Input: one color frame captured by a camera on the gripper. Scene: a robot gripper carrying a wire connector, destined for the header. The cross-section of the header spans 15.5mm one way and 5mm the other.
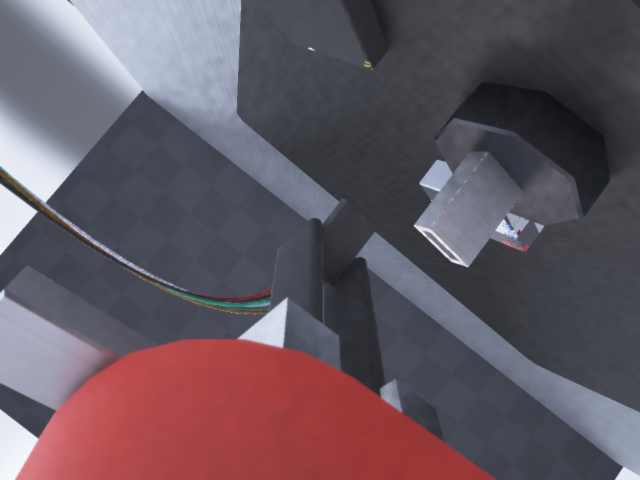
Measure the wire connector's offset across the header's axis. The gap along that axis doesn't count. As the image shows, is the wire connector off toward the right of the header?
No
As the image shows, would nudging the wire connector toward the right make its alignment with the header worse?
No
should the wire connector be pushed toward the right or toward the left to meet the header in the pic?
toward the right
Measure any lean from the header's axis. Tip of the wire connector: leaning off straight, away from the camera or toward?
Toward
